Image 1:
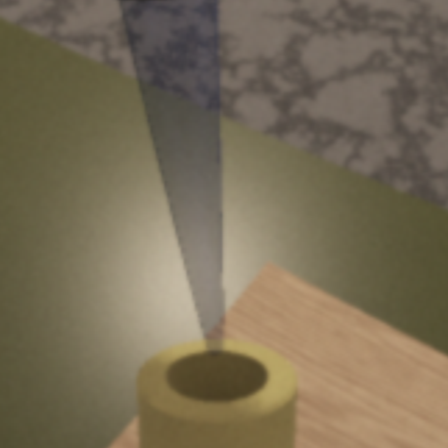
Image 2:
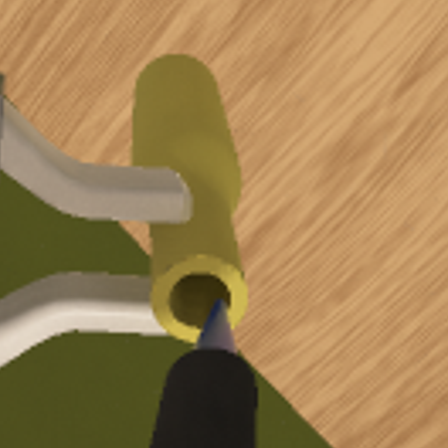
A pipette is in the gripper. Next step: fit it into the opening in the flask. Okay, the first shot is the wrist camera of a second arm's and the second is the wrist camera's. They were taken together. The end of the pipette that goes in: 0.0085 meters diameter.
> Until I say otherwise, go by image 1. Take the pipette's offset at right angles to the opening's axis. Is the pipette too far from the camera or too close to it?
Too far from the camera, by 3.2 mm.
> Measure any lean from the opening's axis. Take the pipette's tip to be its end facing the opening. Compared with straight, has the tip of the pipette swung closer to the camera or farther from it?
farther
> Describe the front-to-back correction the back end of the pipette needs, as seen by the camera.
Leaning away from the camera
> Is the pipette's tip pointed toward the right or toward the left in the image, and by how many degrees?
Toward the right, 6.3°
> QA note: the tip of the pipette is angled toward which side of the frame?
Right
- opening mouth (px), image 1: [217, 375]
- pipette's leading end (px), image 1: [215, 349]
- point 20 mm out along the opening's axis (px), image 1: [217, 181]
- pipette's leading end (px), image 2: [220, 304]
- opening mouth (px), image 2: [199, 300]
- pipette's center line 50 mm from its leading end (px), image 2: [206, 426]
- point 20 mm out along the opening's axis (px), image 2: [206, 355]
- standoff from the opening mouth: 1.1 mm
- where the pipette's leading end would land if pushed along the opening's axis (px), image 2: [219, 301]
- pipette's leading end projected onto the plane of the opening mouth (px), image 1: [215, 359]
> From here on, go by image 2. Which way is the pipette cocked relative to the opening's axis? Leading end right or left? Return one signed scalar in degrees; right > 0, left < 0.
4.4
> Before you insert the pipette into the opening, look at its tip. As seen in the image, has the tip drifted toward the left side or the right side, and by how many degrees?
The right side, 4.4 degrees
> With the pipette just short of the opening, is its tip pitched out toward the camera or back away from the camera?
Back away from the camera
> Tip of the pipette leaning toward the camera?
No
